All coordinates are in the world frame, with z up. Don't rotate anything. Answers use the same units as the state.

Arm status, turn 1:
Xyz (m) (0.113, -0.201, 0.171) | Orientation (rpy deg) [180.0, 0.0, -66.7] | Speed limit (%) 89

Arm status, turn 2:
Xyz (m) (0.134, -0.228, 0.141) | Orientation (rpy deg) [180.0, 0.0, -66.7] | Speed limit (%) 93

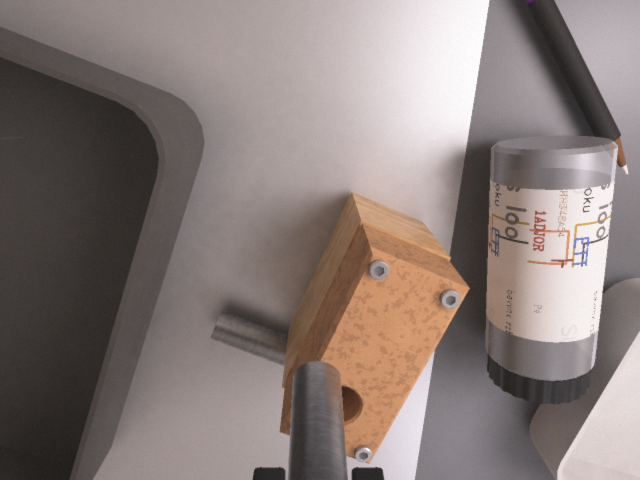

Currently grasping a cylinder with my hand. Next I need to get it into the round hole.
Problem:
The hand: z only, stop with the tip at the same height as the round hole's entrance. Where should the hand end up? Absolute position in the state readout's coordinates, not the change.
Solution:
(0.134, -0.228, 0.125)
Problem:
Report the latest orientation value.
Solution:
[180.0, 0.0, -66.7]
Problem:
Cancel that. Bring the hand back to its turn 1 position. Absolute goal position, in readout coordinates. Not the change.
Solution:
(0.113, -0.201, 0.171)
